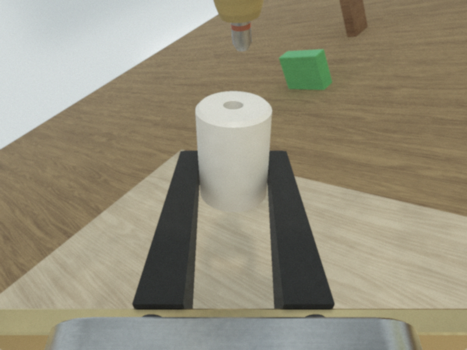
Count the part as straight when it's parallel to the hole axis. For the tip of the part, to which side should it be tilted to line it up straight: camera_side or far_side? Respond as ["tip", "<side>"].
["tip", "camera_side"]
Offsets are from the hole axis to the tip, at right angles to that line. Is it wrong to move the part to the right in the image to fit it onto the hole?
Yes
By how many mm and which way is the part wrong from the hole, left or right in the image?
2.5 mm right
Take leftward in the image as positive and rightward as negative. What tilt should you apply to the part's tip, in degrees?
5.1°
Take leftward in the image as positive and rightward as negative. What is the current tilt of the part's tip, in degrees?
-5.1°
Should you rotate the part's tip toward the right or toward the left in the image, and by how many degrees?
Toward the left, 5.1°
